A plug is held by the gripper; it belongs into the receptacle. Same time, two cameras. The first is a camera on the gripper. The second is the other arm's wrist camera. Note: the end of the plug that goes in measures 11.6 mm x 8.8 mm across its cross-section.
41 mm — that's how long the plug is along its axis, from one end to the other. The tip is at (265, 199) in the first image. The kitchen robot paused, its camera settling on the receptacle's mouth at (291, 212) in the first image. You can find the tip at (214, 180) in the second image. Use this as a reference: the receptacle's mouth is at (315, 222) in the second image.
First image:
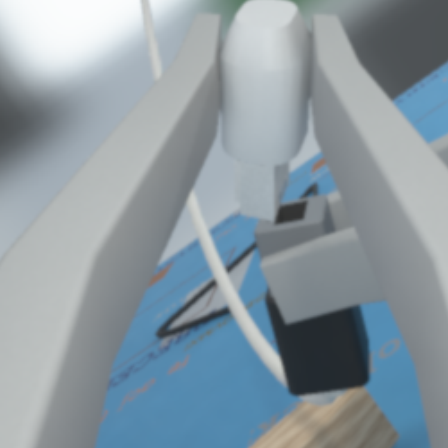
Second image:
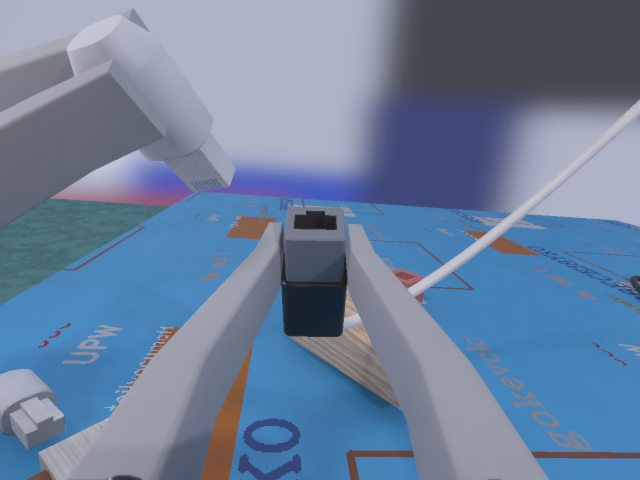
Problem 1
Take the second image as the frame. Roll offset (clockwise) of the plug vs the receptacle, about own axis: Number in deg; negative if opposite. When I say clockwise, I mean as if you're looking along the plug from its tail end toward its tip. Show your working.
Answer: Across its tip, its midline runs from (196, 183) to (233, 177)
Matched to the receptacle, that would run from (195, 186) to (234, 174)
So it's rolled about 10° clockwise
=> +10
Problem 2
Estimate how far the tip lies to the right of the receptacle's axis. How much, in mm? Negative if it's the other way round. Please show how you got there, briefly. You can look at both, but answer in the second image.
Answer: Tip at (214, 180), receptacle at (315, 222)
Gap along the axis ≈ 13.5 mm
Pushed straight in, it lands at (221, 222)
Its miss has a component of 93.7 px to the left
Scale that way ≈ 3.49 px/mm
Offset = 93.7 / 3.49 = 26.8 mm
=> -26.8
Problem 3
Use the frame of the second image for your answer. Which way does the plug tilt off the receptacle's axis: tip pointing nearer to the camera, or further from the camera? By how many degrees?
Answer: 14° further
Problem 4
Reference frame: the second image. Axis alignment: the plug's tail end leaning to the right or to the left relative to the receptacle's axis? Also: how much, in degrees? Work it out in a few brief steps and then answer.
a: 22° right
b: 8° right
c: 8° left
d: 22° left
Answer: Tip at (214, 180)
30 mm back along its center line: (135, 83)
If it were straight, that would be at (194, 58)
The difference has a component of 56.4 px to the left
At about 4.94 px/mm, that's 56.4 / 4.94 = 11.4 mm
Its tail end leans asin(11.4 / 30) = 22° that way, so its tip points to the right
=> d
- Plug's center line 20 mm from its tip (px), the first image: (266, 115)
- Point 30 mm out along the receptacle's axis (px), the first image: (260, 92)
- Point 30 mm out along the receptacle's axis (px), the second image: (317, 120)
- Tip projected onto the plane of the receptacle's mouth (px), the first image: (281, 262)
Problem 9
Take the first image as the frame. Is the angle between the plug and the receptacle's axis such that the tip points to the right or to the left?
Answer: Left
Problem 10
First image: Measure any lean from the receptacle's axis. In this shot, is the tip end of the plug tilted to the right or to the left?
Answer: It's tilted to the left.
